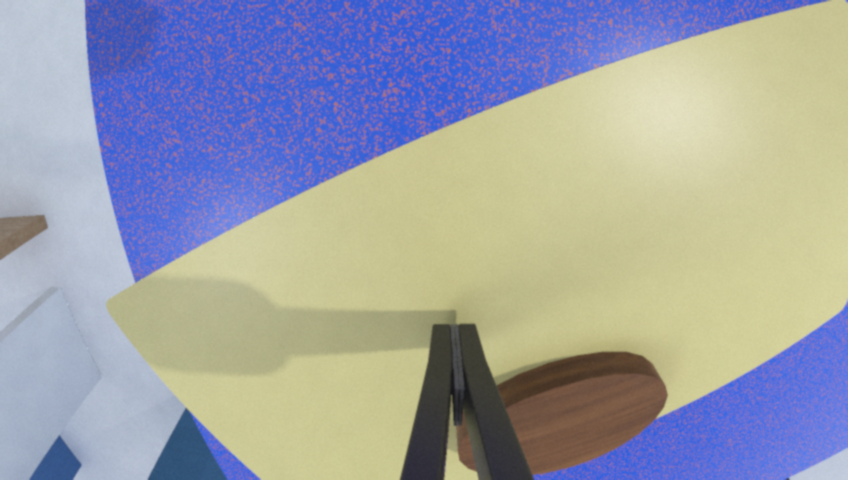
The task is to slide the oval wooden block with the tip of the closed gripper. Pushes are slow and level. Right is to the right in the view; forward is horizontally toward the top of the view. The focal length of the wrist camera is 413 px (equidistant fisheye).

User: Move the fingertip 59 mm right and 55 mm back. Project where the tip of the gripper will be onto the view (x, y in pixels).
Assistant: (554, 415)

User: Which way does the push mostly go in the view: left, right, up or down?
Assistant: right

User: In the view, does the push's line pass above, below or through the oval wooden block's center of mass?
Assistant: Through it

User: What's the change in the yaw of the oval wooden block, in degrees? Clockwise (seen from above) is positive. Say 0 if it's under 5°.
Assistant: 0
